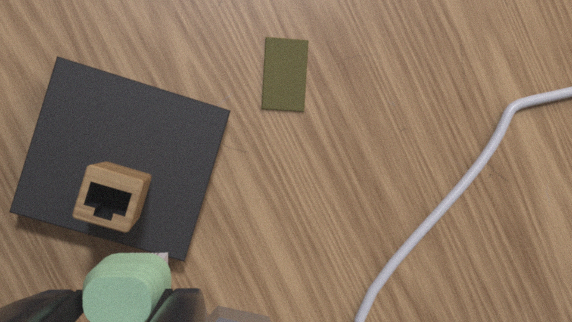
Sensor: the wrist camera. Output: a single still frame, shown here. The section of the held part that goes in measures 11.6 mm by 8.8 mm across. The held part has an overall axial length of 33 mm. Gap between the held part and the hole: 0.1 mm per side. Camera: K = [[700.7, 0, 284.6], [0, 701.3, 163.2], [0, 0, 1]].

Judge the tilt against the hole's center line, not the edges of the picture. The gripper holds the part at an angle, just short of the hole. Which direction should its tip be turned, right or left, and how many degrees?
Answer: Left, 6 degrees
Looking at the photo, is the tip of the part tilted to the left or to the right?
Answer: To the right.
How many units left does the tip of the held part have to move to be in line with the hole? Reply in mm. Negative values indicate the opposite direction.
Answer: 11.8
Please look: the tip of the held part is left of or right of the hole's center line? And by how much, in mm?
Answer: Right, 11.8 mm
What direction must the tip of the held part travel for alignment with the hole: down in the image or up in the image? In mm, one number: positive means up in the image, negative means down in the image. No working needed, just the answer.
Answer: 15.3
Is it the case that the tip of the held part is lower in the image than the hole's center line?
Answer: Yes
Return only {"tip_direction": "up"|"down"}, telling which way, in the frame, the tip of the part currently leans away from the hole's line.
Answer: {"tip_direction": "up"}
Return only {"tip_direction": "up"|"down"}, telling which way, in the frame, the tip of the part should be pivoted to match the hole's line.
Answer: {"tip_direction": "down"}
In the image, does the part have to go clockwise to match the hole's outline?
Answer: Yes.
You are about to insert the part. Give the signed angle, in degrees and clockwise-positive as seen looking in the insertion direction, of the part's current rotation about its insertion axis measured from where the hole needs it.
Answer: -18°
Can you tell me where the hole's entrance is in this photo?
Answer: (107, 199)
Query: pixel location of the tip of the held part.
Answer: (145, 265)
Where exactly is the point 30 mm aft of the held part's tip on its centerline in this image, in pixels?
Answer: (120, 297)
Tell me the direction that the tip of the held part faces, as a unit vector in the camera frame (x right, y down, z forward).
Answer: [-0.02, -0.08, 1.00]
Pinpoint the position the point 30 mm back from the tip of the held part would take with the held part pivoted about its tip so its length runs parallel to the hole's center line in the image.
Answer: (134, 290)
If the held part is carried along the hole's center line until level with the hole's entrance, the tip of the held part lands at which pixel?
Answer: (150, 252)
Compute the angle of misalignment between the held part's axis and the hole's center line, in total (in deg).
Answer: 6 deg
